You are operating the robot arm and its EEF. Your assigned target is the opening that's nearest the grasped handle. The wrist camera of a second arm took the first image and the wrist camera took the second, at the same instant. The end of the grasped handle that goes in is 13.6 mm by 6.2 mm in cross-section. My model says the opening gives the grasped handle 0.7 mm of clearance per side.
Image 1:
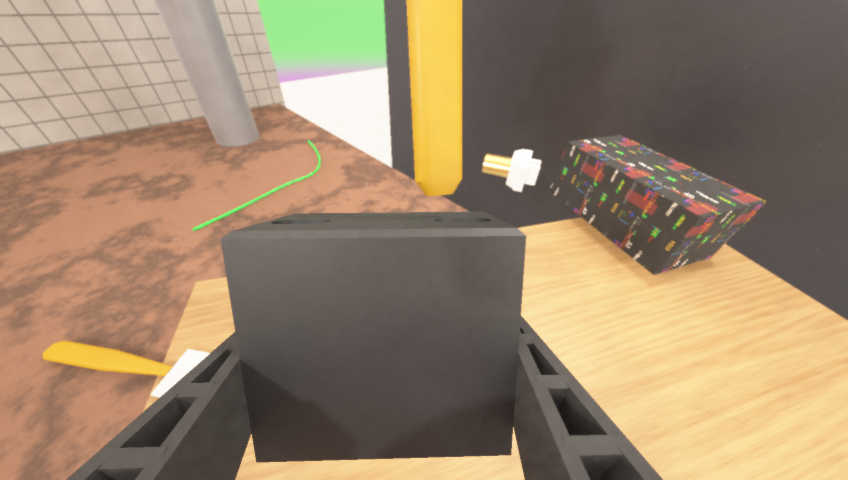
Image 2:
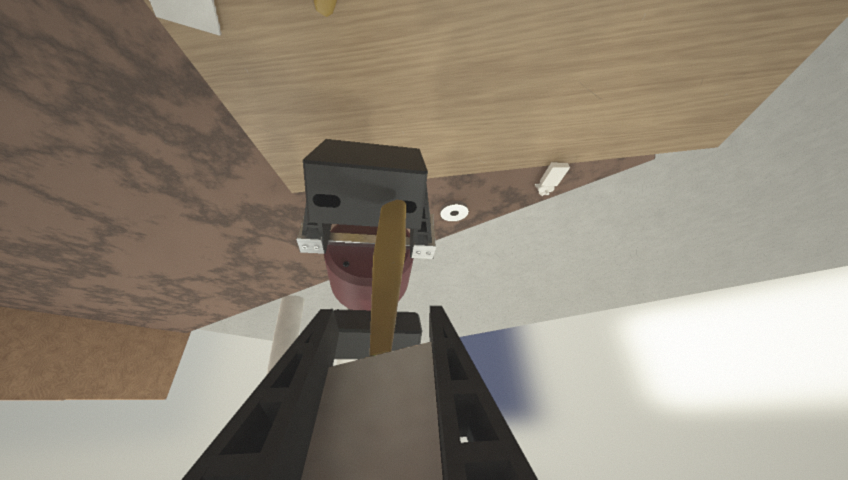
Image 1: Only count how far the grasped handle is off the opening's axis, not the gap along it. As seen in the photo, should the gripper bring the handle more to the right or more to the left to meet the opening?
It should bring it more to the right.
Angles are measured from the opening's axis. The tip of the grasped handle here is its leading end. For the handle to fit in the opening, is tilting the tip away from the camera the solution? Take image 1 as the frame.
No
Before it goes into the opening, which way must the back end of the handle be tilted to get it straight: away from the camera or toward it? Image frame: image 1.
The back end must be tilted 5° away from the camera.
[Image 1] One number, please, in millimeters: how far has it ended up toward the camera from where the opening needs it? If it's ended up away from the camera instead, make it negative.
-3 mm
